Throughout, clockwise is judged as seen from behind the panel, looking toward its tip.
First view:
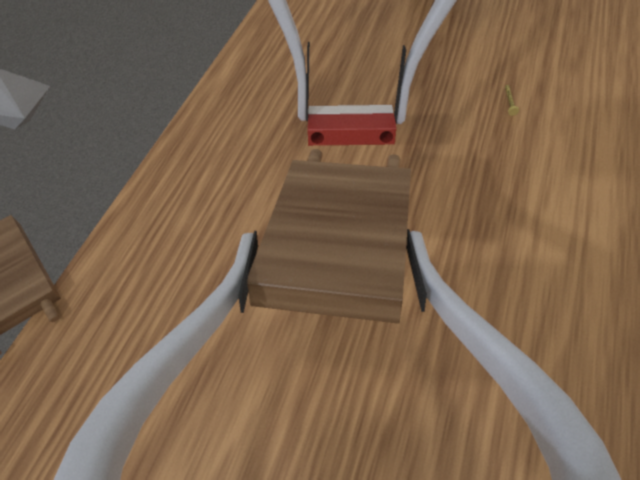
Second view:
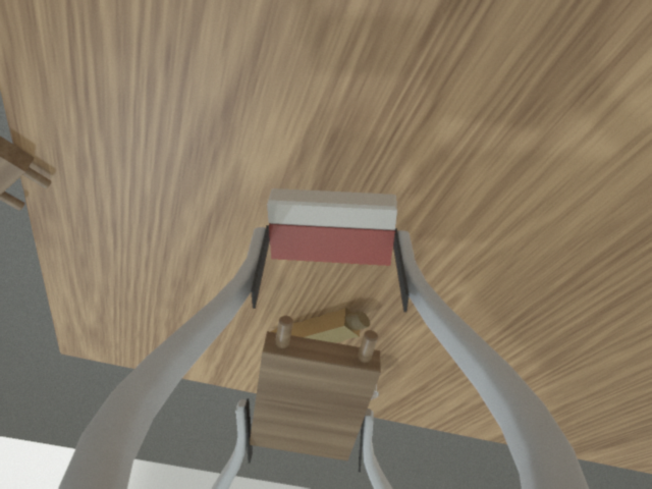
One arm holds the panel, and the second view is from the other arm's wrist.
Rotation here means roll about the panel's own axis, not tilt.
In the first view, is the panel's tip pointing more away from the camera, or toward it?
Away
